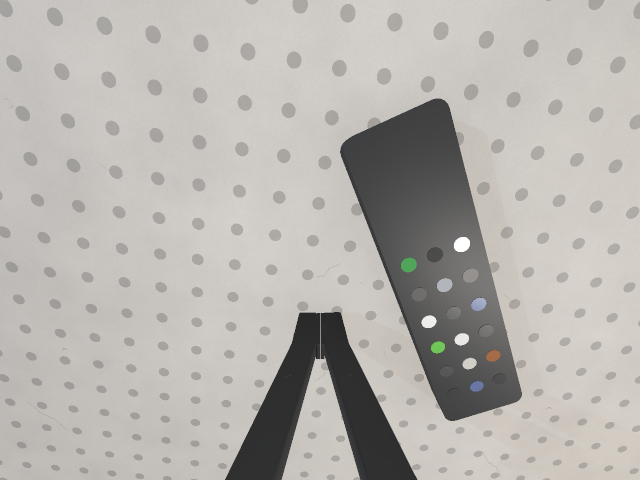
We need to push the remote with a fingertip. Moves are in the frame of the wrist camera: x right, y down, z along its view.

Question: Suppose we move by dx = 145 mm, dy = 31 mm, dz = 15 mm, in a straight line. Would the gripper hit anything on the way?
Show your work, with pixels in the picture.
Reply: Path of the gripper's tip: (320, 319) to (567, 364)
Height above the table: 6 mm to 1 mm
After 37 mm, a finger hits the remote at (417, 343).
Answer: Yes
